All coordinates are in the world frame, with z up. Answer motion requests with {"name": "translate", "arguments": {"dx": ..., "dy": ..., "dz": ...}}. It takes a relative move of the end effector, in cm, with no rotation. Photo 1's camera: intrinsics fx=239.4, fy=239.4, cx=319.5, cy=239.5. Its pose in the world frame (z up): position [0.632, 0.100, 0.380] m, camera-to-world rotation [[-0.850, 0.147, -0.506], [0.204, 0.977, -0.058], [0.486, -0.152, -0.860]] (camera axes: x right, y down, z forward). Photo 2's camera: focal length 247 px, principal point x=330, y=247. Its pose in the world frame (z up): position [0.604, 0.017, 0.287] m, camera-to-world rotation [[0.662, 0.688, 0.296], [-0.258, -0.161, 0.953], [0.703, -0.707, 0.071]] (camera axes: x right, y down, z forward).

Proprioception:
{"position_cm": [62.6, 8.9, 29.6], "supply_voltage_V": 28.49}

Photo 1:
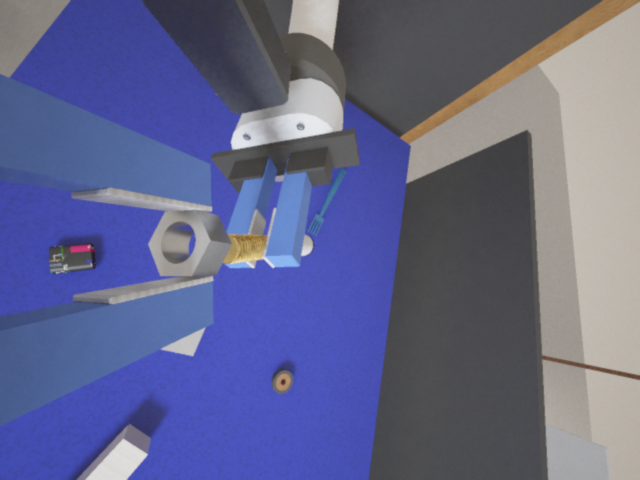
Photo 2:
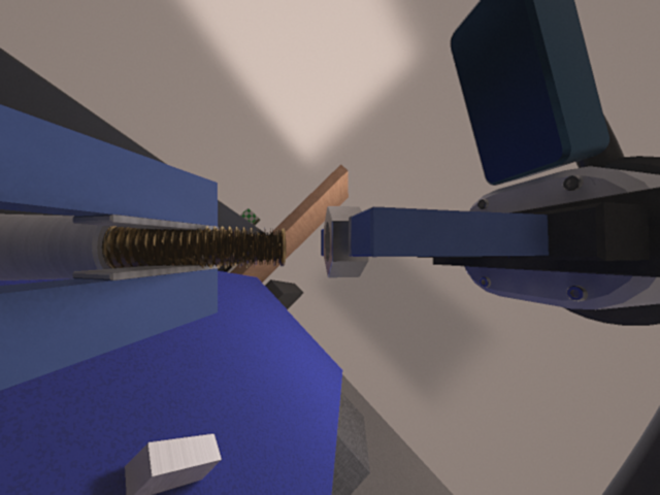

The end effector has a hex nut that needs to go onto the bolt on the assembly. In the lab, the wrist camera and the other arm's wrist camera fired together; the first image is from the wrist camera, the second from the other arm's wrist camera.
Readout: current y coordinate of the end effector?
8.9 cm

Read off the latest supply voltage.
28.49 V
